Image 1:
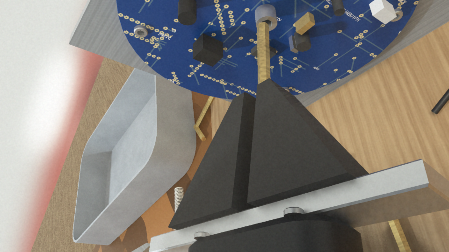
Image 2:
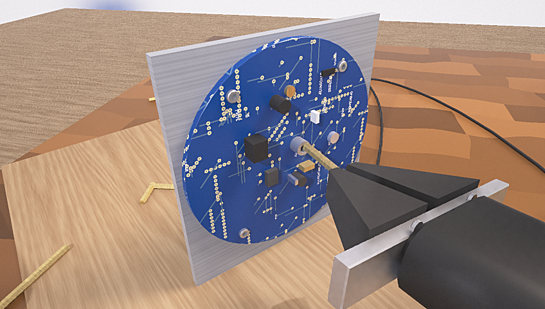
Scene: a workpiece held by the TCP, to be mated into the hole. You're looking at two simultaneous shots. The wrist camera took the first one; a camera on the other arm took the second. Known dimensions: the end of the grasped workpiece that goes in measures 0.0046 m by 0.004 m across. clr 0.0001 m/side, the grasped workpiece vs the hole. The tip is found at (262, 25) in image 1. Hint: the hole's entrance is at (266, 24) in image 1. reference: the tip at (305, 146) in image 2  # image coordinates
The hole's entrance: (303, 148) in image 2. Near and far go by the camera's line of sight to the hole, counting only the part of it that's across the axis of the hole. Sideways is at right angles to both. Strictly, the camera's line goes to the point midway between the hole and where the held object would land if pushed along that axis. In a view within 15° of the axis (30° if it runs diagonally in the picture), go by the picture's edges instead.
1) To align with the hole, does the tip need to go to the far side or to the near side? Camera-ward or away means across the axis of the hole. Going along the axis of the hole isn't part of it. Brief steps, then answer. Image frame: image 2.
Image 2: tip at (305, 146), hole at (303, 148)
Image 1: tip at (262, 25), hole at (266, 24)
Let g be the gap along the axis, d the offset away from image 2's camera, and s the offset downward in image 2
s ≈ -1.6 mm
In image 2 it looks 0.3 mm out along the axis: 0.76 g + 0.65 d = 0.3
In image 1 it looks -1.5 mm across the axis (right is positive): 1.0 d + 0.01 s = -1.5
Solving: g = 1.7 mm, d = -1.5 mm
Answer: Far side
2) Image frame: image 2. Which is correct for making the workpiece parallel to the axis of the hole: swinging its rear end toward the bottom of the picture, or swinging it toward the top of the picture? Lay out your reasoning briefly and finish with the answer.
Tip at (305, 146)
20 mm back along its center line: (329, 165)
If it were straight, that would be at (332, 163)
The difference has a component of 3.0 px toward the bottom of the picture
At about 2.08 px/mm, that's 3.0 / 2.08 = 1.4 mm
Its rear end leans asin(1.4 / 20) = 4° that way, so its tip points toward the top of the picture
Answer: Up
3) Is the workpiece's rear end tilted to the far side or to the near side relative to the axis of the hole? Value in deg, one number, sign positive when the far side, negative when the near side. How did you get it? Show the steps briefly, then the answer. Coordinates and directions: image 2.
Tip at (305, 146)
20 mm back along its center line: (329, 165)
If it were straight, that would be at (332, 163)
The difference has a component of 1.8 px to the near side
At about 1.22 px/mm, that's 1.8 / 1.22 = 1.5 mm
Its rear end leans asin(1.5 / 20) = 4° that way, so its tip points to the far side
Answer: -4
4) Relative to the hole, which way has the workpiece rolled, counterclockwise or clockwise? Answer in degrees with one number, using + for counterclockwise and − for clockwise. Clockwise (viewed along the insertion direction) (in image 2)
-8
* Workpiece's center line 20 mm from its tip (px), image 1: (263, 68)
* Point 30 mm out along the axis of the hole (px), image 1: (274, 86)
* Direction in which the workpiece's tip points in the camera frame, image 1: [0.02, -0.91, 0.40]
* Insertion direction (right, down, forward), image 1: [-0.03, -0.88, 0.48]
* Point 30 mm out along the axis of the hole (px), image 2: (344, 175)
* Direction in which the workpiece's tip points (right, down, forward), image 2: [-0.48, -0.47, 0.74]
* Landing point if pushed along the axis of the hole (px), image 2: (303, 145)
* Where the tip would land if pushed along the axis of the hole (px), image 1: (262, 21)
